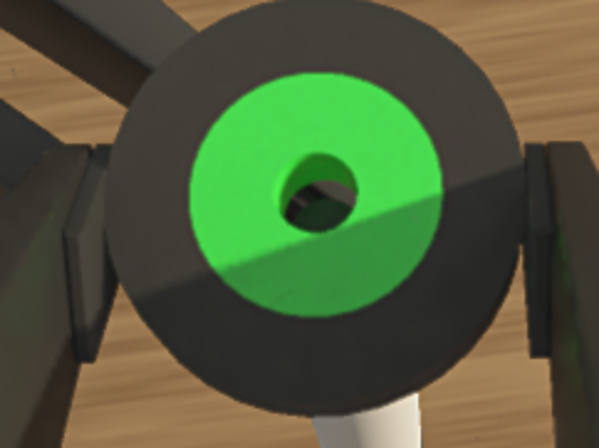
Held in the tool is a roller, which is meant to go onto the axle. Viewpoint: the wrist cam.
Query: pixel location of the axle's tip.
(327,234)

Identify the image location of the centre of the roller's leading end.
(323,218)

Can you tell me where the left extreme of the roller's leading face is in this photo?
(125,262)

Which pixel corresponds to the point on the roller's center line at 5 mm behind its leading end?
(319,204)

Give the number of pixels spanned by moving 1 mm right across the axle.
10.9

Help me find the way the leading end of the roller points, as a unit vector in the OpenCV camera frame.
[-0.04, 0.29, 0.95]

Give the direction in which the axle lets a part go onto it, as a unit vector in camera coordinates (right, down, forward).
[-0.04, 0.34, 0.94]

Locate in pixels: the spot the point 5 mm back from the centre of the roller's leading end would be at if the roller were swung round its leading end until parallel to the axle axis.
(320,202)

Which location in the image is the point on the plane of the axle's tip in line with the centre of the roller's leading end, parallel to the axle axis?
(327,235)

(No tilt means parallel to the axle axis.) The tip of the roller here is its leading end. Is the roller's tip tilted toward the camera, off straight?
No.

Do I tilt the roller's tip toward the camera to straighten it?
Yes.

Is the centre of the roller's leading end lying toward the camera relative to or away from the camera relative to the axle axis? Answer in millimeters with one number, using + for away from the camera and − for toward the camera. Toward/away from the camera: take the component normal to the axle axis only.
-0.1

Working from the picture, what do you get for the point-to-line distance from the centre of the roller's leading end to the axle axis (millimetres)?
0.1
